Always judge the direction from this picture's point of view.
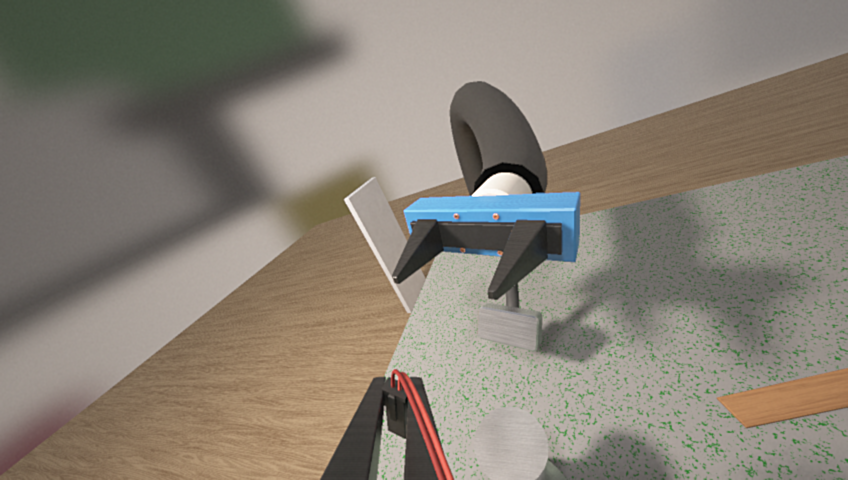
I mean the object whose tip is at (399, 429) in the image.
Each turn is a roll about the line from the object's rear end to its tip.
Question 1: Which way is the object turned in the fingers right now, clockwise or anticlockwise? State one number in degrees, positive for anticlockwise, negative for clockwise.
-24
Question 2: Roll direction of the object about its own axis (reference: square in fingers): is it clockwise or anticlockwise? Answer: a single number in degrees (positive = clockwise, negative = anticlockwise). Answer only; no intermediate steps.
24
